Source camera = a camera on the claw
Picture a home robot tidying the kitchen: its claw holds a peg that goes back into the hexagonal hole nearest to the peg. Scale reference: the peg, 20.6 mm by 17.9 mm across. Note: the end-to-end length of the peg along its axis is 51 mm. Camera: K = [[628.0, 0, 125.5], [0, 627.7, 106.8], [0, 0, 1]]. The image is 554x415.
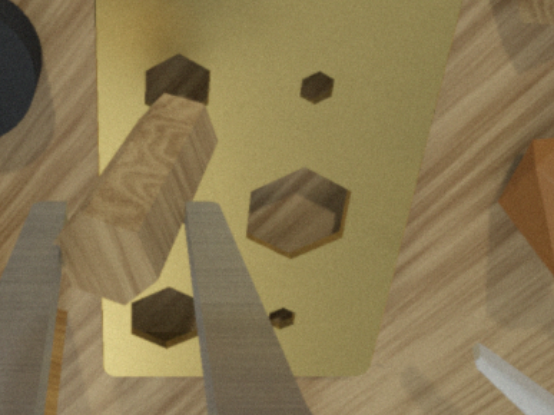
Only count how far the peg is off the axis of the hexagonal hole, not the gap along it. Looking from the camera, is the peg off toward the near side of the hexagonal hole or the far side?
Far side

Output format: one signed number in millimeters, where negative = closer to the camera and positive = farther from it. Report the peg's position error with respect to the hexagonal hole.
0.9

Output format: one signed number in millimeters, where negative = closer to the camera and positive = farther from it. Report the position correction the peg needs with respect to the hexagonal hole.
-0.9

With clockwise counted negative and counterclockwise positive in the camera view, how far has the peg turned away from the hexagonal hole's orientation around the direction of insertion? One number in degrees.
+22.6°

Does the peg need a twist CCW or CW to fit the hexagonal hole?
It needs a 22.6° twist CW.

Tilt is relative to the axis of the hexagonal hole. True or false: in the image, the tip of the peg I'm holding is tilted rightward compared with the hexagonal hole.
True

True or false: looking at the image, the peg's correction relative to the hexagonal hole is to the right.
True

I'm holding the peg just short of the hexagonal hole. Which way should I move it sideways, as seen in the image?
Right.

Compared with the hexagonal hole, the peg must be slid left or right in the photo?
Right
